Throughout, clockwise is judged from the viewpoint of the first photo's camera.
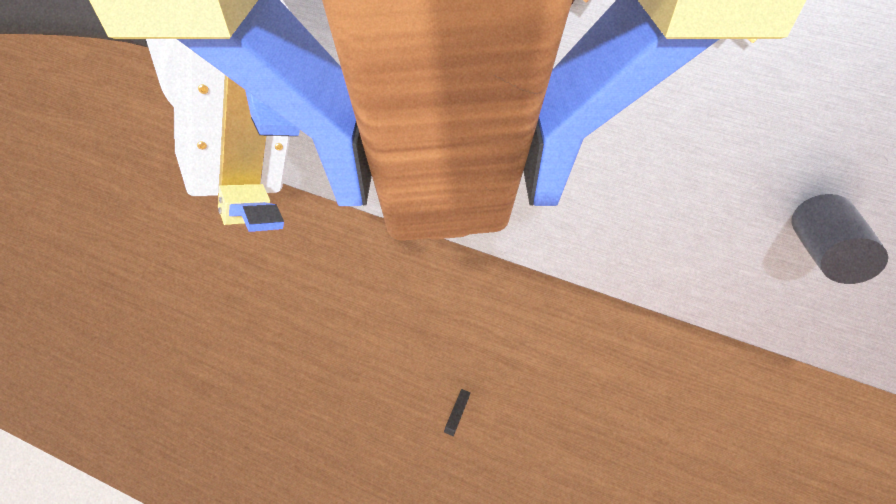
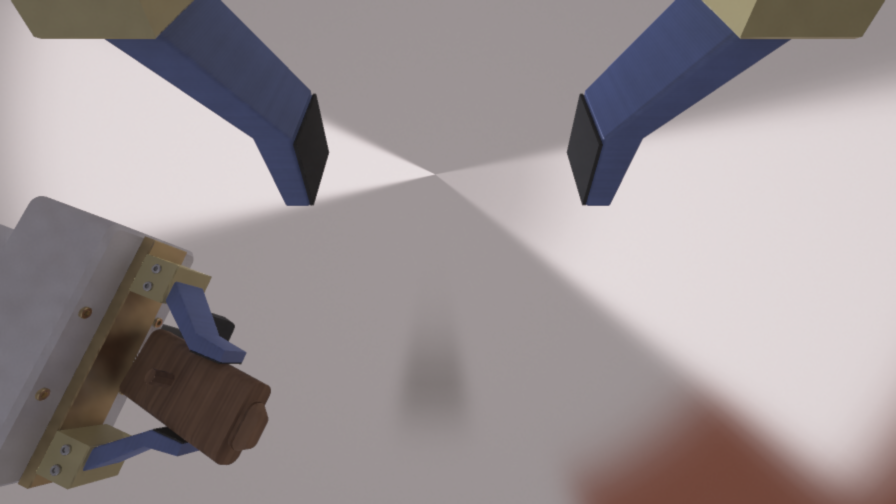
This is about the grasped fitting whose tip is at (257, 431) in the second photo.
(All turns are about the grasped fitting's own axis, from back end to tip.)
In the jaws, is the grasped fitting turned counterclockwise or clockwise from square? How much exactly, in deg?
counterclockwise, 6°
